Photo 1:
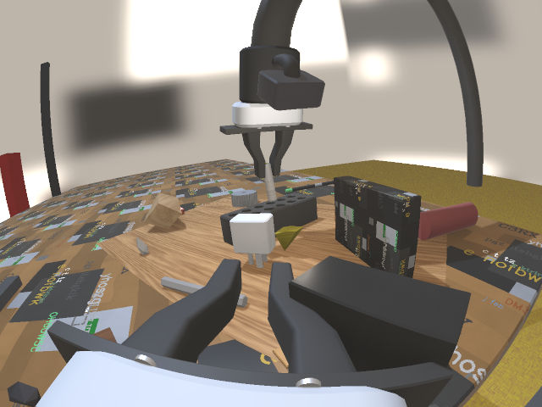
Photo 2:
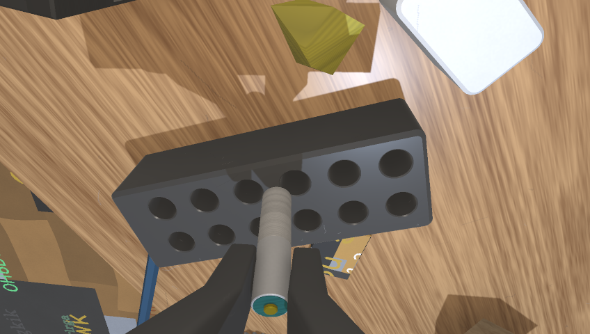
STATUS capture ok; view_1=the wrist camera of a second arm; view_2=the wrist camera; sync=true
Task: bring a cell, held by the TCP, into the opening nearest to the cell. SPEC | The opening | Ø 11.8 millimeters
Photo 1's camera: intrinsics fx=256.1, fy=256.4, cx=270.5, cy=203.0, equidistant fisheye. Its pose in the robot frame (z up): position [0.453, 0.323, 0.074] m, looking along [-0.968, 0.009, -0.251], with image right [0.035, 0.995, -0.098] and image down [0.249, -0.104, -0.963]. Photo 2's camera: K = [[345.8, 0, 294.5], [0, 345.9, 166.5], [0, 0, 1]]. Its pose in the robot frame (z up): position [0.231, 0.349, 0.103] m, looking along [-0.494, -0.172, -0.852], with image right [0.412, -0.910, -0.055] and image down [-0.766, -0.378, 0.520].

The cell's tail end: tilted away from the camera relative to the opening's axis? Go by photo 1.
Yes
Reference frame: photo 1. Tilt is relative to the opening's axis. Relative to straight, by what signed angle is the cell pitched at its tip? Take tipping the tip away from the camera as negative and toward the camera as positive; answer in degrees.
+2°
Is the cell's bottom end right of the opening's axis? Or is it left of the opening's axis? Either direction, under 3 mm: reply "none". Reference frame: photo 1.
Right
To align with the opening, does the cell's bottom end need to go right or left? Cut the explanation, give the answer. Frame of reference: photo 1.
Left
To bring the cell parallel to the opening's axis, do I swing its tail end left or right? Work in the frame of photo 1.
Right
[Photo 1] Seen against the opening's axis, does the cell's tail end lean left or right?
Left
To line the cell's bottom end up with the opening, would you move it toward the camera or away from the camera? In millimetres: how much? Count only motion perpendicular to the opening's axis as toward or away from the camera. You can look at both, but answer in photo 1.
3 mm toward
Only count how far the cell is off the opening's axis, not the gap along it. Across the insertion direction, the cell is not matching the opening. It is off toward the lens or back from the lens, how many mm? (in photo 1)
Back from the lens, 3 mm.
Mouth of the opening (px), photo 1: [268, 208]
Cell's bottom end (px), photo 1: [272, 200]
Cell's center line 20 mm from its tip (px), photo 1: [269, 184]
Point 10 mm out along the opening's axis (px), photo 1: [268, 200]
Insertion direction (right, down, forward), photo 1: [0.10, 0.96, 0.25]
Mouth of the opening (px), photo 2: [295, 183]
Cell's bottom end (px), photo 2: [277, 197]
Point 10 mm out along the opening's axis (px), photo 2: [293, 198]
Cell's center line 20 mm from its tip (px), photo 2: [274, 238]
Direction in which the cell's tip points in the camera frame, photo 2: [0.00, -0.58, 0.81]
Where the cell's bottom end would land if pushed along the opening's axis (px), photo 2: [279, 183]
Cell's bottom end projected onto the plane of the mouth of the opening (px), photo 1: [273, 207]
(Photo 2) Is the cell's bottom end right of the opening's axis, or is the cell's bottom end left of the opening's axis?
Left
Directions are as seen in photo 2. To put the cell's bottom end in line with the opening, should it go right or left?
Right
